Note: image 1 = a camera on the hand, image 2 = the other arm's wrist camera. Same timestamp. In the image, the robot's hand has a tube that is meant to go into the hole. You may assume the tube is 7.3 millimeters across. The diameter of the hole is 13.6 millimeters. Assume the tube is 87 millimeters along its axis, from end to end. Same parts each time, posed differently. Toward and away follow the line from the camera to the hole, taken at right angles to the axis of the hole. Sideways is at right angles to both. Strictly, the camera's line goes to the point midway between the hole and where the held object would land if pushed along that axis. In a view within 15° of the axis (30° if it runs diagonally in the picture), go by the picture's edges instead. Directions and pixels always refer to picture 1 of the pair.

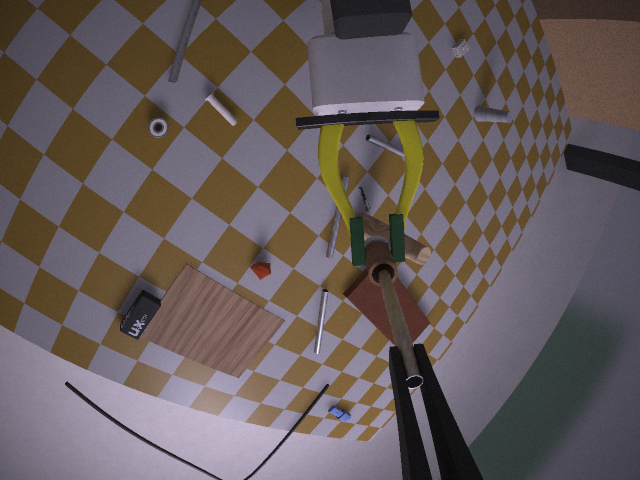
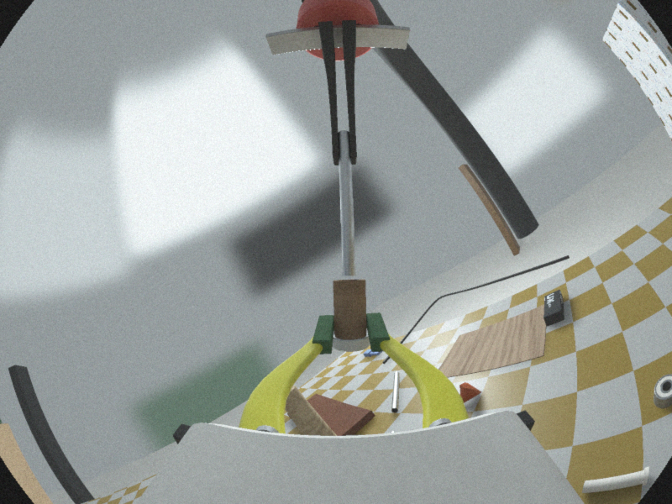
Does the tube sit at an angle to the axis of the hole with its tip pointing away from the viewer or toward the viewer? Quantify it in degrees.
0 degrees

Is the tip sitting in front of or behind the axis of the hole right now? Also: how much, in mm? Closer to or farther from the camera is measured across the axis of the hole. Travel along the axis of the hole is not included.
0.0 mm

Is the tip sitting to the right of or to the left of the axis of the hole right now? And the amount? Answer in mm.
0.0 mm

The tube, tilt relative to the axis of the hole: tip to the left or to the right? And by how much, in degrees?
0 degrees

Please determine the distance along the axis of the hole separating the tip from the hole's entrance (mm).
2.3

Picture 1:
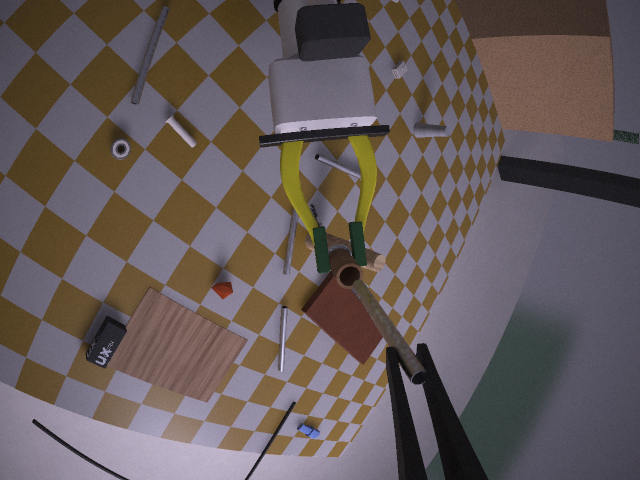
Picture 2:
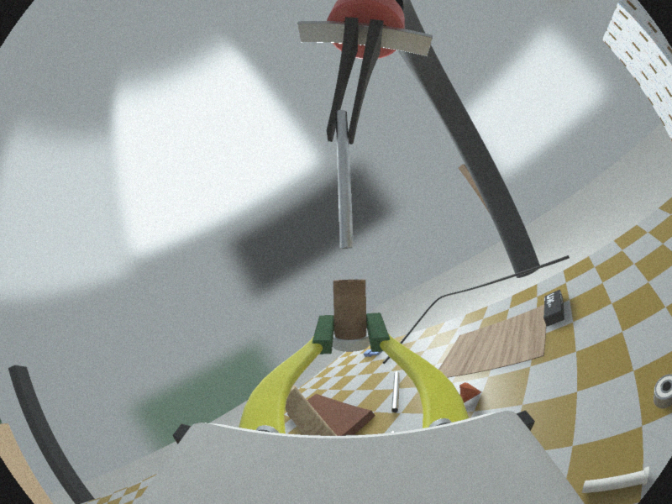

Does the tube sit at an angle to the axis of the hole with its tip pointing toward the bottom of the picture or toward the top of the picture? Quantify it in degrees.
0 degrees

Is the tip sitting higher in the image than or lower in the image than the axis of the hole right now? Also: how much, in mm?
1.5 mm higher

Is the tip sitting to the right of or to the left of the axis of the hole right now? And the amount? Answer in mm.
0.7 mm right

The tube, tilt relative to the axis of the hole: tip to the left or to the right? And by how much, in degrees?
0 degrees

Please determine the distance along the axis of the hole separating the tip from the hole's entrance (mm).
17.5

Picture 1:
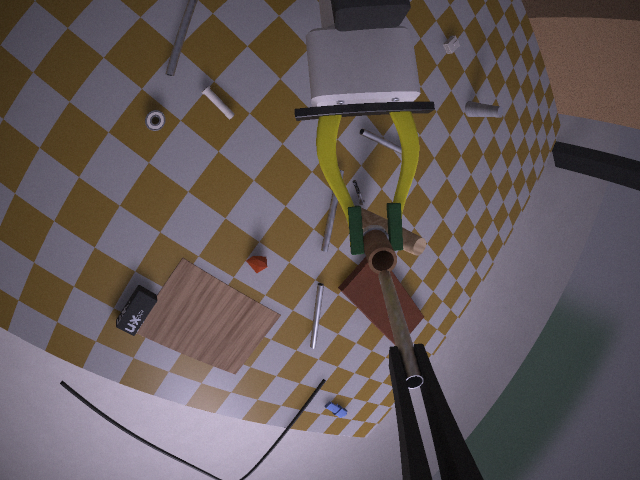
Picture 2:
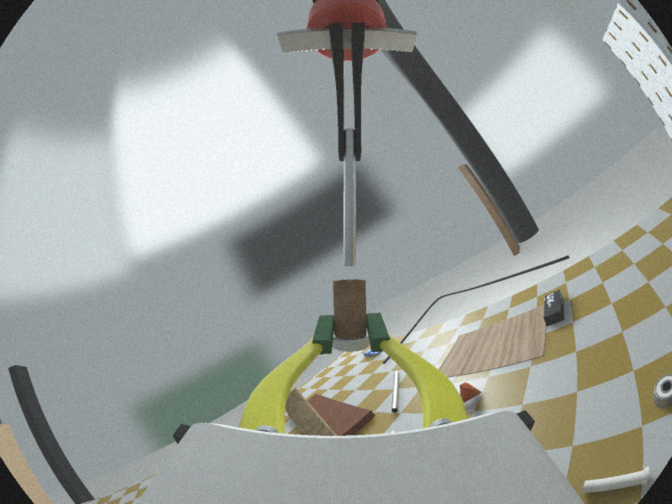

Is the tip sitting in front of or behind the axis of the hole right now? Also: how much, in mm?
5.5 mm behind

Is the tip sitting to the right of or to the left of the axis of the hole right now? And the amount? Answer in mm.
2.3 mm left

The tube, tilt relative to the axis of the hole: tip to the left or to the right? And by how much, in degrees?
2 degrees right

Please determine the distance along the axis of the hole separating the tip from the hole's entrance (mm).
7.7

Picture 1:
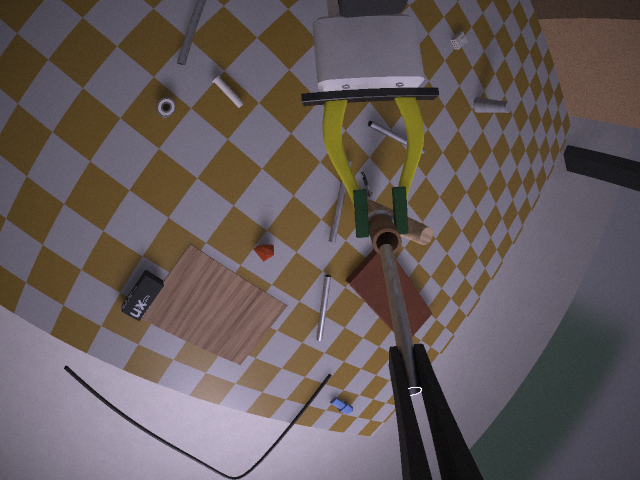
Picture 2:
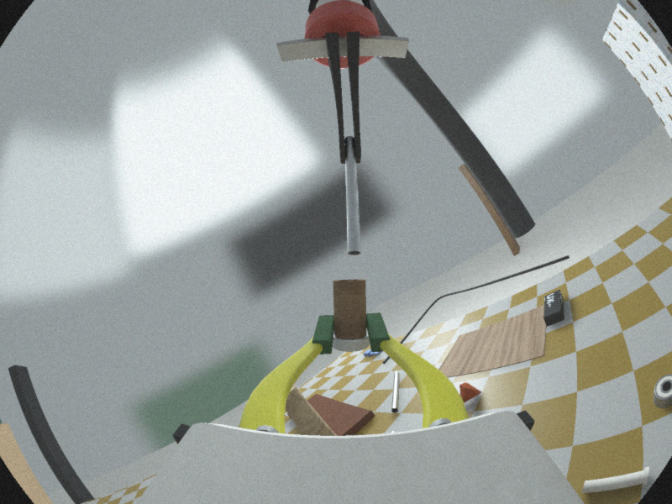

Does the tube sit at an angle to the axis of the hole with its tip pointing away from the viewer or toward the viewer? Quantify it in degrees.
16 degrees toward

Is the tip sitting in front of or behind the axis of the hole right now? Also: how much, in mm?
2.9 mm in front

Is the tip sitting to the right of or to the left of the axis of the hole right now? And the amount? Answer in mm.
2.3 mm left

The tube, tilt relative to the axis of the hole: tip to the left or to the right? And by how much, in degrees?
6 degrees right

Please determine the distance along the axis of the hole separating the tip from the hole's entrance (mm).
14.6

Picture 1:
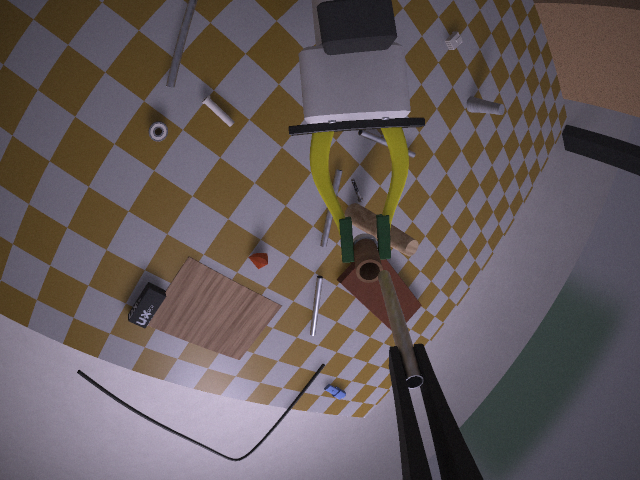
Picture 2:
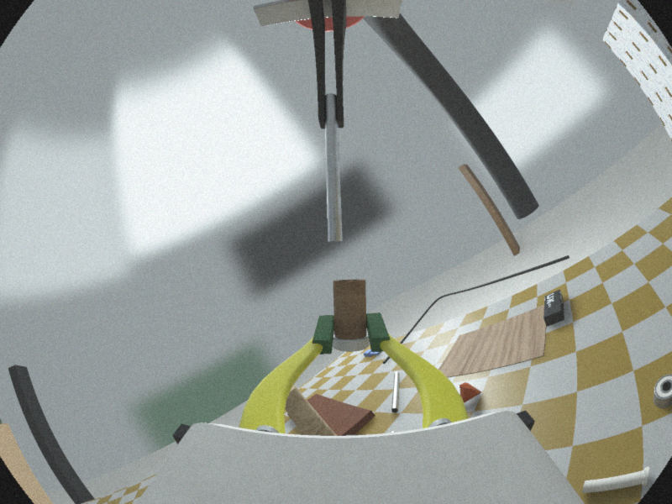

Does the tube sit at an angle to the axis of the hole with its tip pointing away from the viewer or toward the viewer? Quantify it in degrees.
4 degrees away

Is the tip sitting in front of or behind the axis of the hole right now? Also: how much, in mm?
7.7 mm in front

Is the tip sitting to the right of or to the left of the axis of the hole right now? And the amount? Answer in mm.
8.1 mm right

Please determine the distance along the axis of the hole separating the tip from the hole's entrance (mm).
20.5

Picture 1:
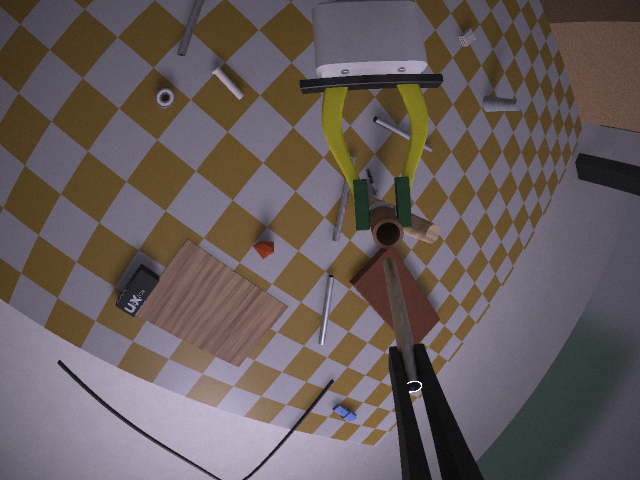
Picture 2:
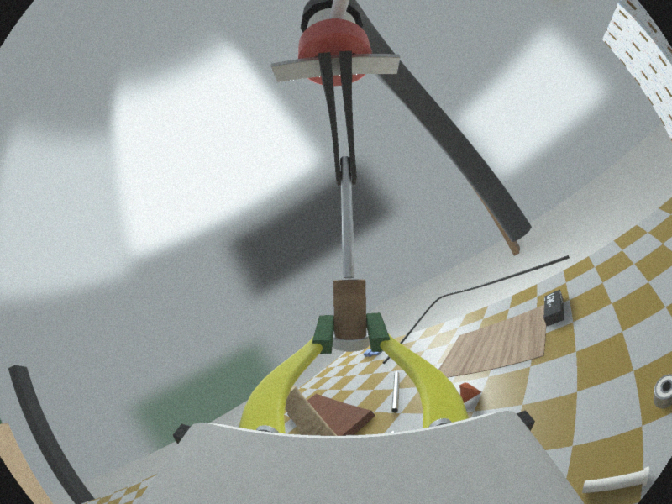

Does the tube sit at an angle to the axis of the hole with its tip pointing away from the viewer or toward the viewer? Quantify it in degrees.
9 degrees toward

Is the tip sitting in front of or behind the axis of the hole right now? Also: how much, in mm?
16.6 mm behind

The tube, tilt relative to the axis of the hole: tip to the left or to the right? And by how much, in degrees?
3 degrees right

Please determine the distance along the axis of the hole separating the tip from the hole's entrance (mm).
0.8
